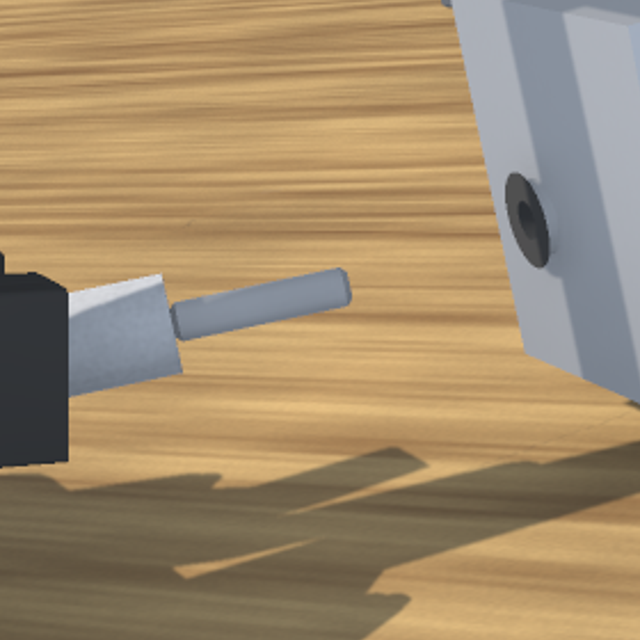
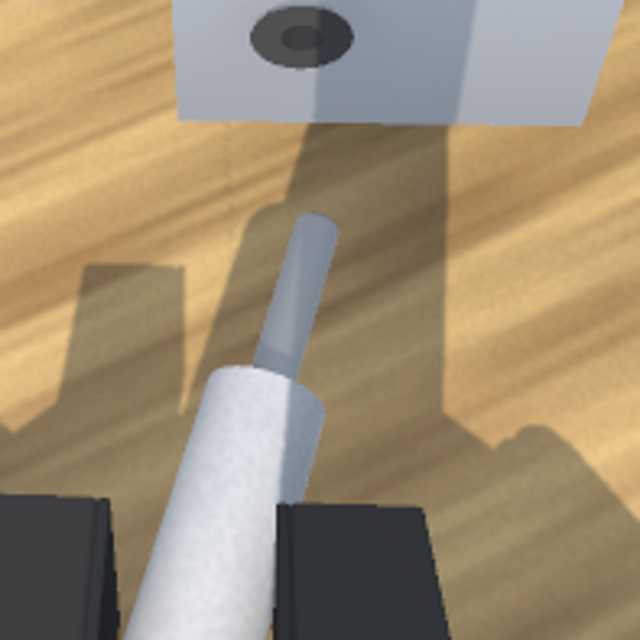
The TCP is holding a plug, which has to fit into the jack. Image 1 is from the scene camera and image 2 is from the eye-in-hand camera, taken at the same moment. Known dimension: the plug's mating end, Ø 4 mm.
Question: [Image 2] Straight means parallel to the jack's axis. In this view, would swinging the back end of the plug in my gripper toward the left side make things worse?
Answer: Yes

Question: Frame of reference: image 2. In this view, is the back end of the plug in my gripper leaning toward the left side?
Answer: Yes

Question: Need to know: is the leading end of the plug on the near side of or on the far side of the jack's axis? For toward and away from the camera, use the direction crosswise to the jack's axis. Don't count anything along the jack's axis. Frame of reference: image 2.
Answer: Far side

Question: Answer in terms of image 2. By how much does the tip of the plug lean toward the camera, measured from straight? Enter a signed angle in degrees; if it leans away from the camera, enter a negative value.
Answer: -2.0°

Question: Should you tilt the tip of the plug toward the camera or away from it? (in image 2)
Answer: toward
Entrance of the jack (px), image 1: [527, 220]
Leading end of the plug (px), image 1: [349, 285]
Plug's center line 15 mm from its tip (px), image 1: [201, 317]
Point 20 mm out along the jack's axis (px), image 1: [348, 274]
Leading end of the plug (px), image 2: [319, 221]
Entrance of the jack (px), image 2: [301, 38]
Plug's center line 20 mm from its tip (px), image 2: [260, 419]
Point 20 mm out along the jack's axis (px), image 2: [305, 211]
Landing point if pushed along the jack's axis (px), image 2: [314, 43]
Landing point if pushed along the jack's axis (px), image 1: [533, 229]

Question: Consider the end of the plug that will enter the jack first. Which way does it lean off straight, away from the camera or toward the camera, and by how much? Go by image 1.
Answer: Toward the camera, 14.9°

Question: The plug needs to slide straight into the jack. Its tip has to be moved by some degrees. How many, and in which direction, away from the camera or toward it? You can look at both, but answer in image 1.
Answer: 14.9 degrees, away from the camera.
